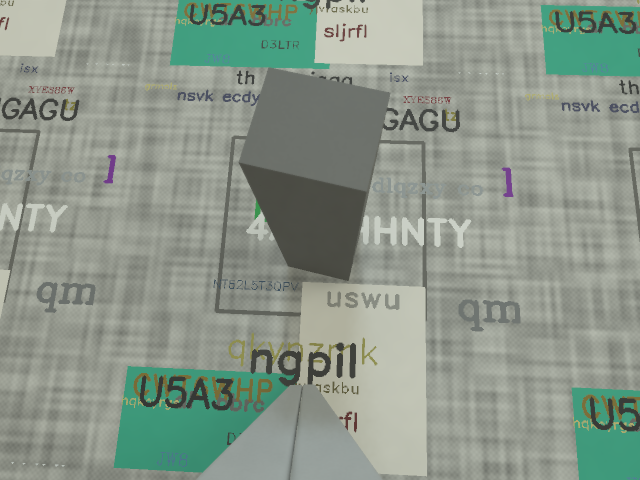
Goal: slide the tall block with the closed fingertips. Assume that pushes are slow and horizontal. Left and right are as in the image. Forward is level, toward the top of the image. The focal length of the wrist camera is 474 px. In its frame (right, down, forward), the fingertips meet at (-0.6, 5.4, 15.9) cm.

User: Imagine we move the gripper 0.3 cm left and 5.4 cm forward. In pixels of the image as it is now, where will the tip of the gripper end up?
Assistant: (294, 245)

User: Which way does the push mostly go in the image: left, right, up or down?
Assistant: up

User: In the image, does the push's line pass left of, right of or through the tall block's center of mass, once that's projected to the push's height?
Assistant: Left of it

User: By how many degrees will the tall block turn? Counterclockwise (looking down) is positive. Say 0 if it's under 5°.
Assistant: -33

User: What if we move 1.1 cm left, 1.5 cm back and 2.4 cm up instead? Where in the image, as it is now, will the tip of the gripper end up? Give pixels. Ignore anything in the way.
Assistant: (258, 466)

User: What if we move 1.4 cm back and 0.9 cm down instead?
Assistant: (304, 441)
